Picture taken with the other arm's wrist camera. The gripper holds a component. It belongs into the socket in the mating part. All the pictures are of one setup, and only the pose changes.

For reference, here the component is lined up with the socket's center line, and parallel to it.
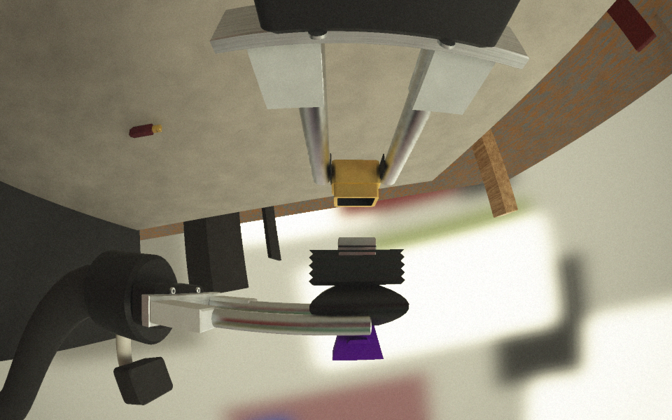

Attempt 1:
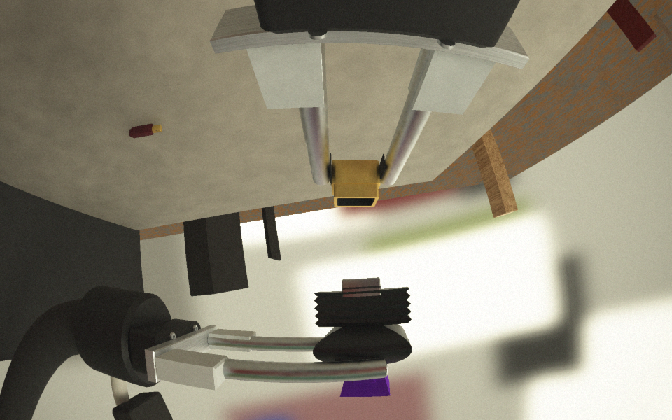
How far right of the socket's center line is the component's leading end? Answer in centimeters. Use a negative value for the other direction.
0.31
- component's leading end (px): (361, 278)

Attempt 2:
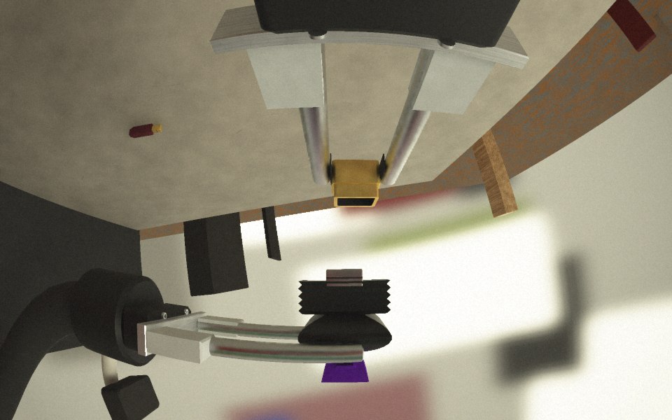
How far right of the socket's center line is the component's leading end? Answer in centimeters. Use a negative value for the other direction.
-0.75
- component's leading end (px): (344, 268)

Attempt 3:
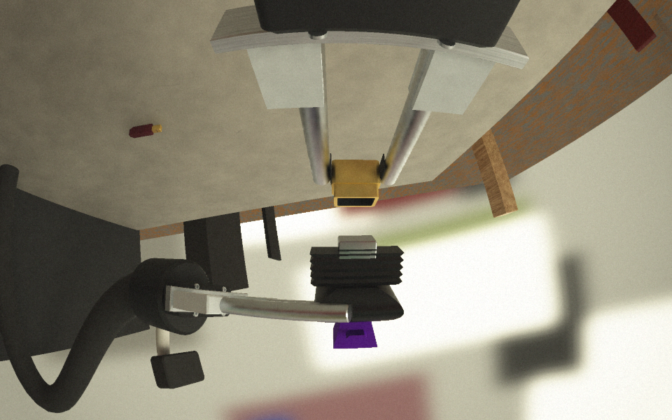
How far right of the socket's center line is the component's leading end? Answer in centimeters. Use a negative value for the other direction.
0.03
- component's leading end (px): (356, 238)

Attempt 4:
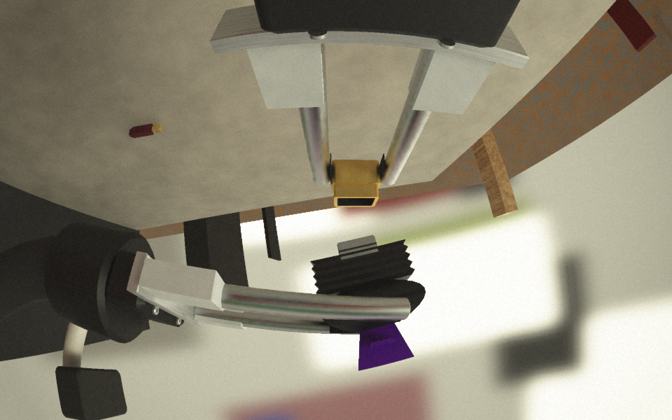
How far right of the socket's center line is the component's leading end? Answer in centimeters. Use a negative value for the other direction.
-0.03
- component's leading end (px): (355, 243)

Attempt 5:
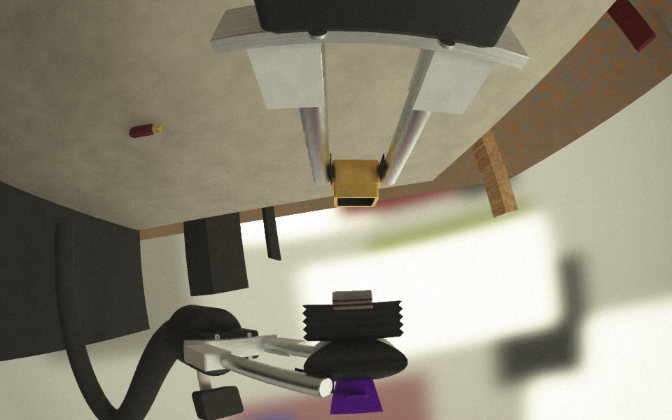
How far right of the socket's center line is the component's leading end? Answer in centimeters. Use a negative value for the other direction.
-0.30
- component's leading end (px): (351, 291)

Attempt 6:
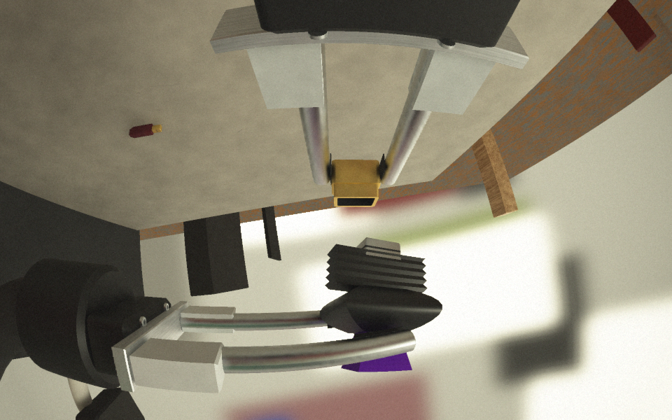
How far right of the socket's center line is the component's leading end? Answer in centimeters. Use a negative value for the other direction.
1.29
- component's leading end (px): (377, 245)
